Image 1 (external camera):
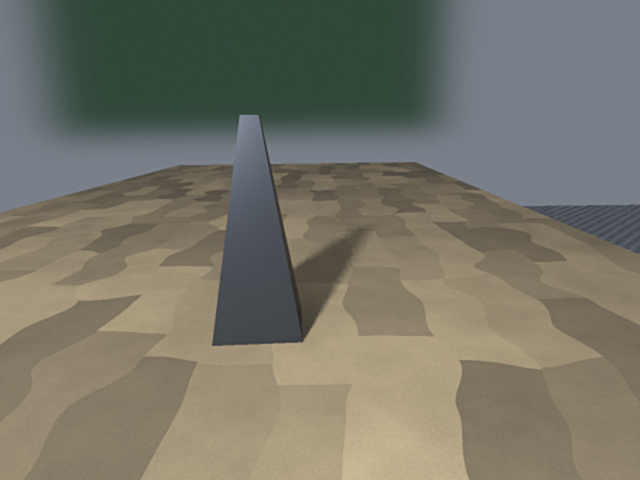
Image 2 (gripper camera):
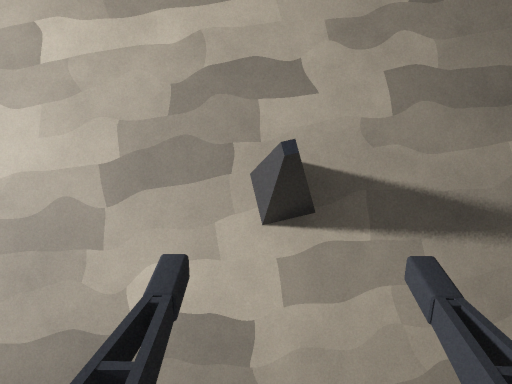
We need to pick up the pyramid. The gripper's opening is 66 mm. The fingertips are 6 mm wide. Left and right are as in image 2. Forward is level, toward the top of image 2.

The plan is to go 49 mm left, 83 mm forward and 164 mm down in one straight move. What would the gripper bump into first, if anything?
The pyramid
